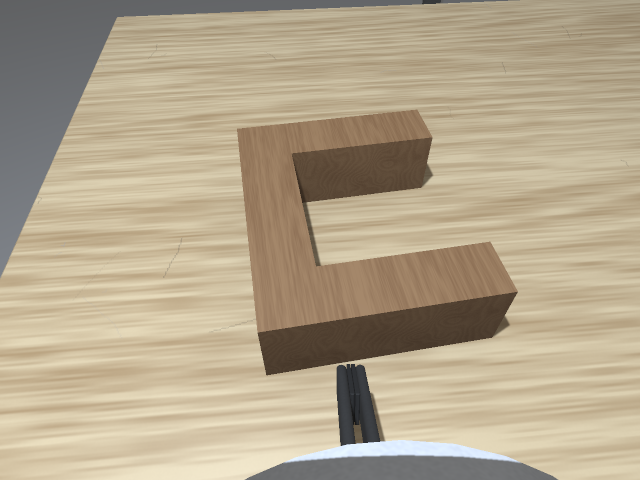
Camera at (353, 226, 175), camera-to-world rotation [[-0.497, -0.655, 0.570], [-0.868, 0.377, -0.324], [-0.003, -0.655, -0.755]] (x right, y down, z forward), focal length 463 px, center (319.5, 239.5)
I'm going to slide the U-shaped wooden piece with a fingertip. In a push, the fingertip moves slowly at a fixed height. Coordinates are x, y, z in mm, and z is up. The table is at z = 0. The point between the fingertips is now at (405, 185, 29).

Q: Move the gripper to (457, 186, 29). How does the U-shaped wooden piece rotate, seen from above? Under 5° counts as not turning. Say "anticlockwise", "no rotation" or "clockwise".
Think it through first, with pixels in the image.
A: The push goes from (350, 377) to (277, 271).
In the image, it goes mostly up.
The center of mass is at (332, 226). Projected to the push's height, it's at (333, 208).
The push's line passes left of the center of mass.
Pushing up, left of the center of mass, turns it clockwise.
Answer: clockwise
